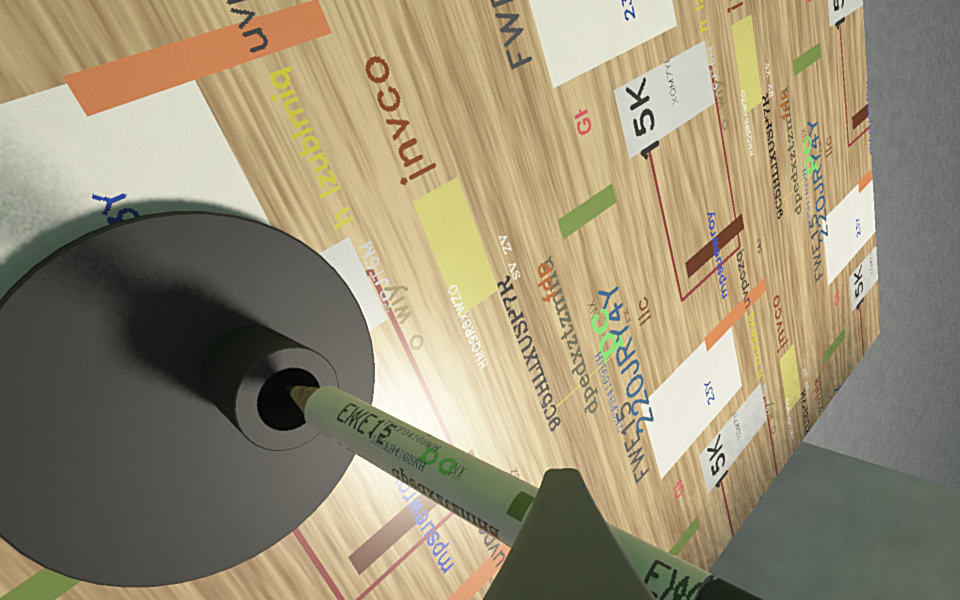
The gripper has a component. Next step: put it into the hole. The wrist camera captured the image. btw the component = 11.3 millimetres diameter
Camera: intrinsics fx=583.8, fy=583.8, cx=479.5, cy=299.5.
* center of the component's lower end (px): (287, 387)
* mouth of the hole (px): (289, 399)
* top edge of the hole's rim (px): (288, 367)
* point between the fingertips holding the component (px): (565, 539)
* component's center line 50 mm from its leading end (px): (409, 454)
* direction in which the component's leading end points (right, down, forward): [-0.73, -0.19, 0.65]
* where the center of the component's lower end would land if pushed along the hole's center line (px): (285, 386)
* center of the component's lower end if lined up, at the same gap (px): (291, 400)
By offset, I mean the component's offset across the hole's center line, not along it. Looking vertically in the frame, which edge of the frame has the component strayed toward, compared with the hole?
The top edge
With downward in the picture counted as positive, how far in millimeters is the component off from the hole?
-3.9 mm
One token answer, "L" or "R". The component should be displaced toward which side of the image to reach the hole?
R
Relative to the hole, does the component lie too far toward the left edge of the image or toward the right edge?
It lies too far toward the left edge.
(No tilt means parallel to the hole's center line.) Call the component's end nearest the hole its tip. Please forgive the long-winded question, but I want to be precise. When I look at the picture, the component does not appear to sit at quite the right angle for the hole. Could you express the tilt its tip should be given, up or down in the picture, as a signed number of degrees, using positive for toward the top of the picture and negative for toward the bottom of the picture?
-4°
